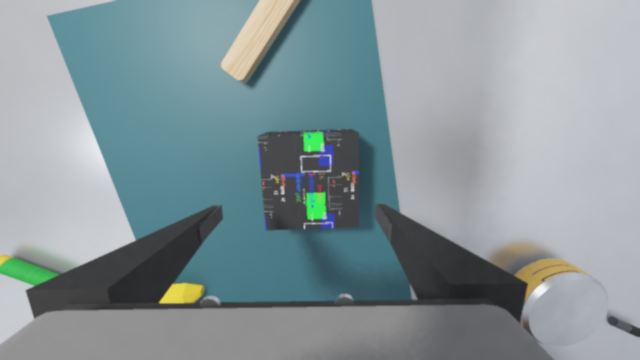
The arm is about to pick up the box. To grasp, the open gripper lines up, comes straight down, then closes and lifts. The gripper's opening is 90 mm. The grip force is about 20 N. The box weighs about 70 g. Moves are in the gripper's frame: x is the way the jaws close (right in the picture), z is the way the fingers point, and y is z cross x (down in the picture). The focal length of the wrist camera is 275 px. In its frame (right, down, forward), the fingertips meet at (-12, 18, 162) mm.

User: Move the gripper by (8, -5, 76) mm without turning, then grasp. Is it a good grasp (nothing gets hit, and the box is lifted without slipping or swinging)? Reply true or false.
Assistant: true

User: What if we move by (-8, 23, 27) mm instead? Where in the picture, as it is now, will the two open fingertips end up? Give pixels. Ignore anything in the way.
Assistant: (226, 228) and (354, 227)

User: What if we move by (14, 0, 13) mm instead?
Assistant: (250, 204) and (392, 203)

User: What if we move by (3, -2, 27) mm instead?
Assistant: (239, 195) and (371, 194)

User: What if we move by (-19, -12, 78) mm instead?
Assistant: (229, 166) and (334, 165)
